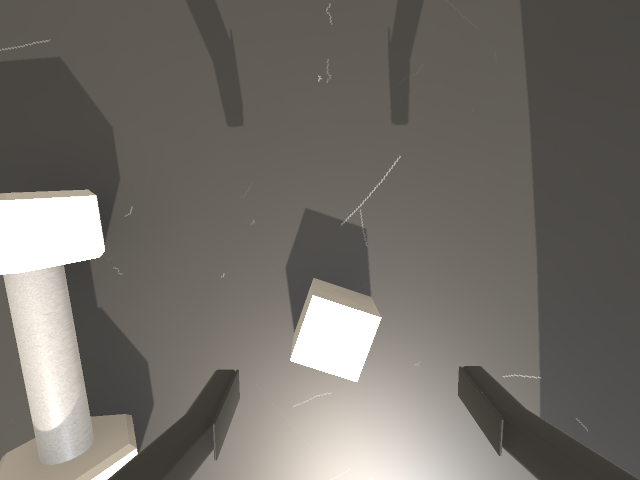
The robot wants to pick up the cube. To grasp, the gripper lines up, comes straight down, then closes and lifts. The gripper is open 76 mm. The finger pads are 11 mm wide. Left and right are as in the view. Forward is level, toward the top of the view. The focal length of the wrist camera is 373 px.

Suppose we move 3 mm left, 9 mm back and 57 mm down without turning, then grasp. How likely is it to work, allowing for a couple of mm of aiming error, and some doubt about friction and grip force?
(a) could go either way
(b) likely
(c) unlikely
a

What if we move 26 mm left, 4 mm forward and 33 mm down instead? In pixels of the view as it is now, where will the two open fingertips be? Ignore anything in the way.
(195, 336) and (370, 333)

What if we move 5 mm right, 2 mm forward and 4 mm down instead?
(256, 372) and (469, 369)
